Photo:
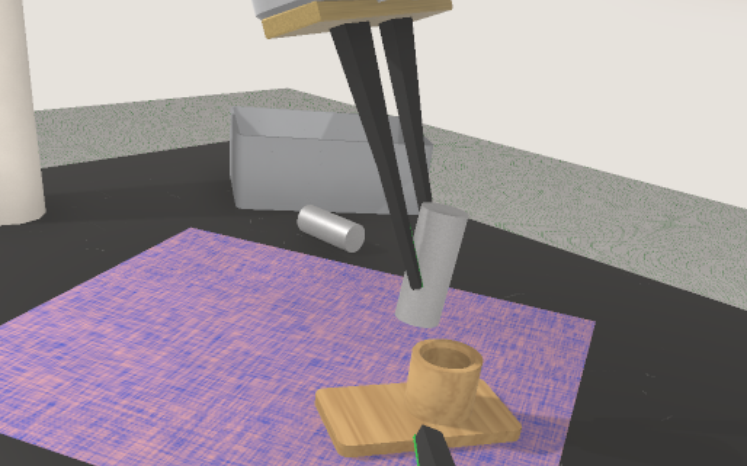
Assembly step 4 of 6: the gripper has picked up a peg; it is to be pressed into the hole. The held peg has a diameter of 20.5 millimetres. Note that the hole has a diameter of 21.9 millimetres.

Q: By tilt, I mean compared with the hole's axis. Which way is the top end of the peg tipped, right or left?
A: It's tipped right.
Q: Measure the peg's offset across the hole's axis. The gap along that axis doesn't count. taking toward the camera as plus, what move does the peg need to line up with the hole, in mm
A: +5.1 mm
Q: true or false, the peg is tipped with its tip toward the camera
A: true
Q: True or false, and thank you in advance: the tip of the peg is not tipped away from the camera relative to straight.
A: True
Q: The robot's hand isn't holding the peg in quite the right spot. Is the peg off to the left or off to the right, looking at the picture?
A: It's off to the left.
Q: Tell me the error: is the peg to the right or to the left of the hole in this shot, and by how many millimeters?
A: To the left, 16.5 millimeters
